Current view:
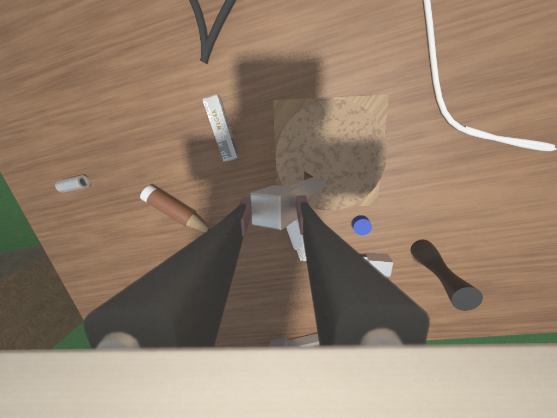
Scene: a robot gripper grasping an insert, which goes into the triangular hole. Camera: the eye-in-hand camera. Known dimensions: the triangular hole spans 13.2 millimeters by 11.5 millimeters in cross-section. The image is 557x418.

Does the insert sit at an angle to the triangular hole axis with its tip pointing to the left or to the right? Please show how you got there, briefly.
Tip at (318, 184)
50 mm back along its center line: (290, 198)
If it were straight, that would be at (321, 204)
The difference has a component of 31.1 px to the left
At about 1.75 px/mm, that's 31.1 / 1.75 = 17.8 mm
Its back end leans asin(17.8 / 50) = 21° that way, so its tip points to the right
Answer: Right
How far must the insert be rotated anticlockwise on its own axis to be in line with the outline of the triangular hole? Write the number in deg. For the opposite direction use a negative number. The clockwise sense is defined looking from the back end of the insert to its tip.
0
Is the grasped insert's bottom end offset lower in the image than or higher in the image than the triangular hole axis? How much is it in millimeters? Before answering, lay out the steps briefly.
Tip at (318, 184), triangular hole at (309, 179)
Gap along the axis ≈ 8.2 mm
Pushed straight in, it lands at (318, 182)
Its miss has a component of 2.5 px toward the bottom of the picture
Scale that way ≈ 1.24 px/mm
Offset = 2.5 / 1.24 = 2.0 mm
Answer: Lower, 2.0 mm
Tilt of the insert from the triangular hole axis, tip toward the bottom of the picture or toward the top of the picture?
Down
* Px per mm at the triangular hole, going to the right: 1.3
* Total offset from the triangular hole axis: 7.6 mm
